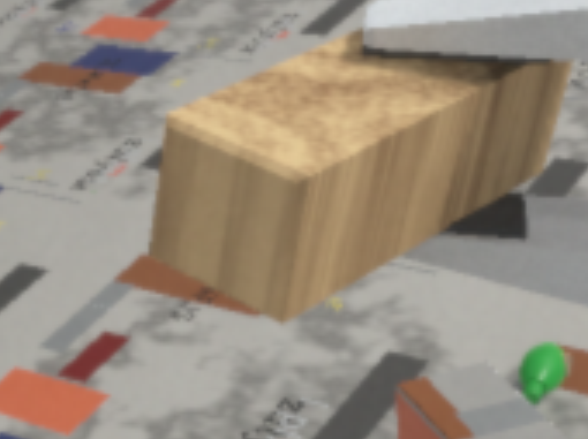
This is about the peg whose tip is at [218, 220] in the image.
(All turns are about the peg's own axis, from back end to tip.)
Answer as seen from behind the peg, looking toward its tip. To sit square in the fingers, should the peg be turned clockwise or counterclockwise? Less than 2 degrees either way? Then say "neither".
Clockwise
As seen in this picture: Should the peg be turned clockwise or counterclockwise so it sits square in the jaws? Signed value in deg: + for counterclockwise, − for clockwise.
+8
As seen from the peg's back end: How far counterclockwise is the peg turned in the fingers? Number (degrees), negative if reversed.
+8
